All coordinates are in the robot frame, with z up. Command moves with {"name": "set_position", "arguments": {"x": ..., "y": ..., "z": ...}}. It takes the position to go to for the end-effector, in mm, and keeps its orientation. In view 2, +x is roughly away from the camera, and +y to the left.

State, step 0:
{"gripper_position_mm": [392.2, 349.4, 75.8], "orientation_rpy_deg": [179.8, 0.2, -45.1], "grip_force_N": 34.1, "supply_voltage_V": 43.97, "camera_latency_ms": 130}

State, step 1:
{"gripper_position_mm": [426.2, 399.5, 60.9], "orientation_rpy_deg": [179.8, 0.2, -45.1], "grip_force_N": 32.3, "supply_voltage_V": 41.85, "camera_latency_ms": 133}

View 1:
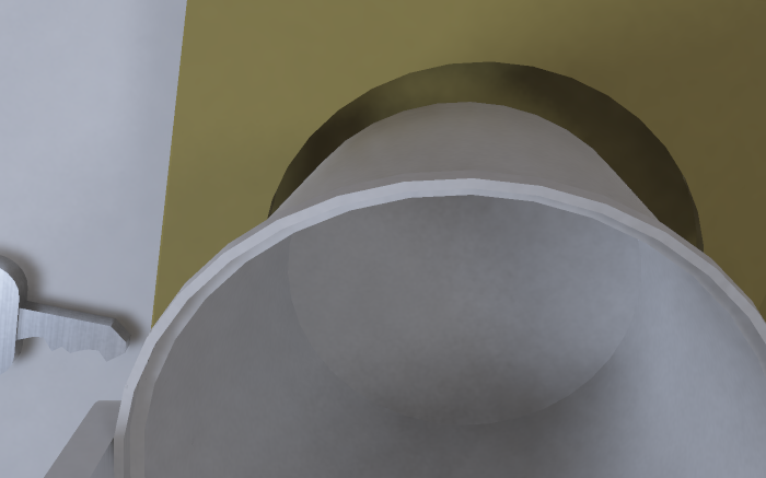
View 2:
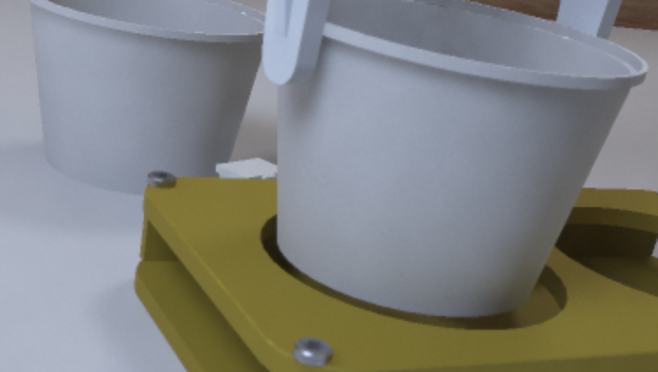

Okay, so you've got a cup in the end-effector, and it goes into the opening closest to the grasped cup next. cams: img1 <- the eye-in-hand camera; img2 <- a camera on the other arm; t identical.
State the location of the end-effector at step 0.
[392.2, 349.4, 75.8]
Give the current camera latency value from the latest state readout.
133 ms
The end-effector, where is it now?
[426.2, 399.5, 60.9]
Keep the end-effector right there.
{"name": "set_position", "arguments": {"x": 426.2, "y": 399.5, "z": 60.9}}
